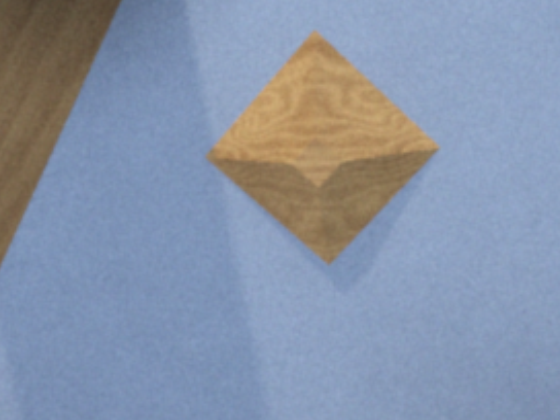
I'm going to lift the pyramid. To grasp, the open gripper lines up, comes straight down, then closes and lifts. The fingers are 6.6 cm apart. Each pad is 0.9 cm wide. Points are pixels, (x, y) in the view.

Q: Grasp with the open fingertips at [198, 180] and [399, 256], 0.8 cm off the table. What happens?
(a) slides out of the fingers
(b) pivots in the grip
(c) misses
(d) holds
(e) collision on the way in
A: a
